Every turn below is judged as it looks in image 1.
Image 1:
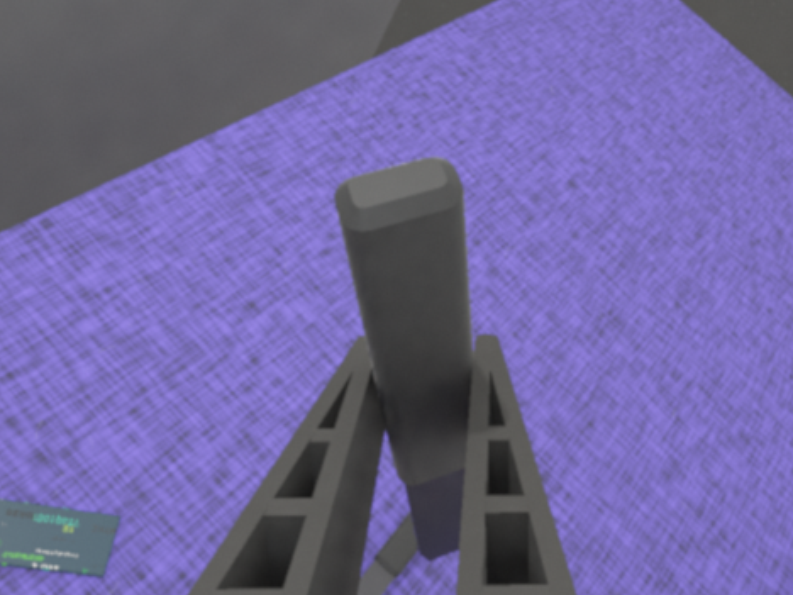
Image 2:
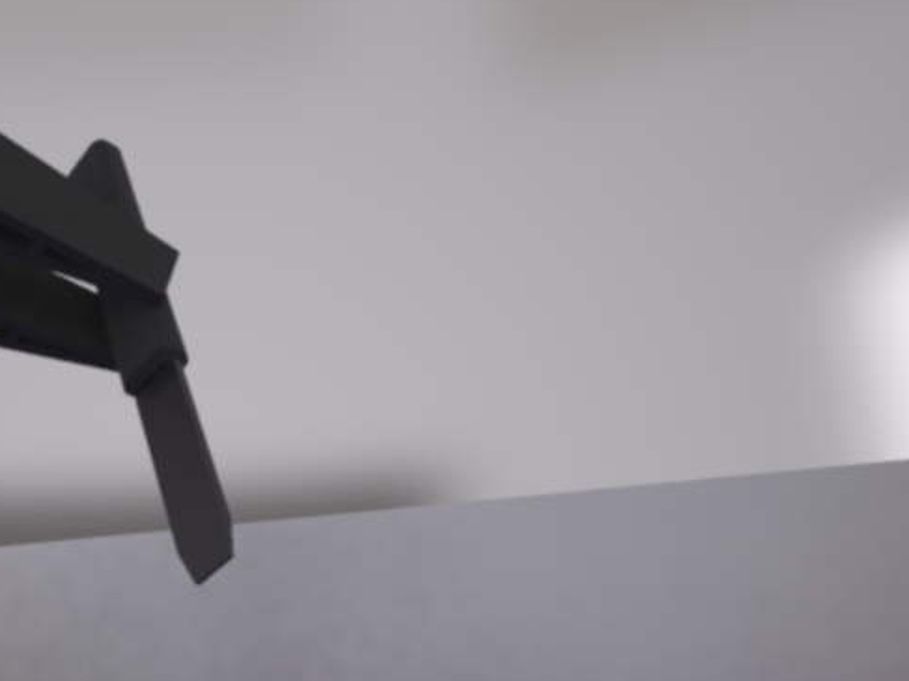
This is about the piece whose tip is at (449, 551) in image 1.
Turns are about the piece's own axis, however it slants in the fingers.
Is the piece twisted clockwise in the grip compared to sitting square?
no
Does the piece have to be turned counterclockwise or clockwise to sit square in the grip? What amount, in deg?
clockwise, 20 degrees
